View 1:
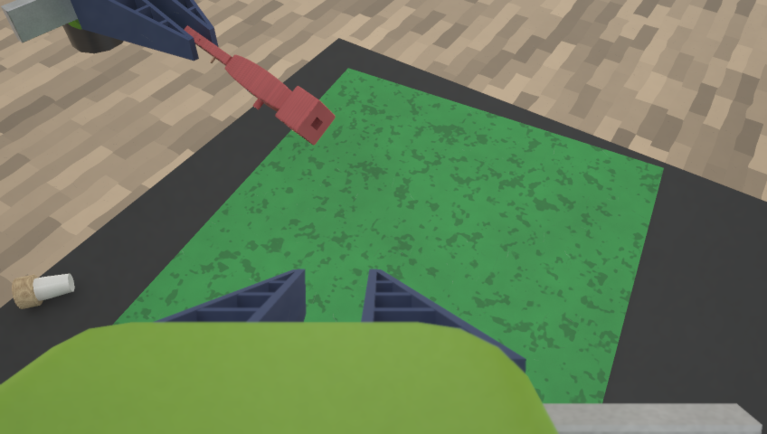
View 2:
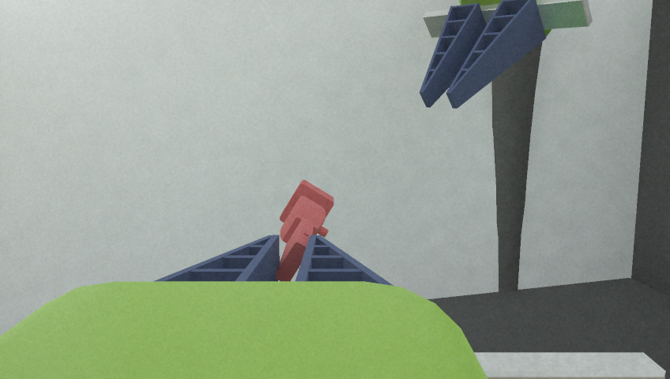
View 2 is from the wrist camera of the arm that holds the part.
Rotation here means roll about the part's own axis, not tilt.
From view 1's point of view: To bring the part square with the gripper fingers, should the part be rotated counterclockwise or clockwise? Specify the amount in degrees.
Clockwise, 31.6°
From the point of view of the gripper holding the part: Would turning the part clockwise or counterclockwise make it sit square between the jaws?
Counterclockwise
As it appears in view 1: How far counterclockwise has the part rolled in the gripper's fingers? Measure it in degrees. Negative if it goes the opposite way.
31.6
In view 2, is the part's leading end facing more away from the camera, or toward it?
Away
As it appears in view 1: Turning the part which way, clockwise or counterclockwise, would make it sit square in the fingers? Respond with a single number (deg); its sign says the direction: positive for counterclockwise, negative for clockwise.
-31.6
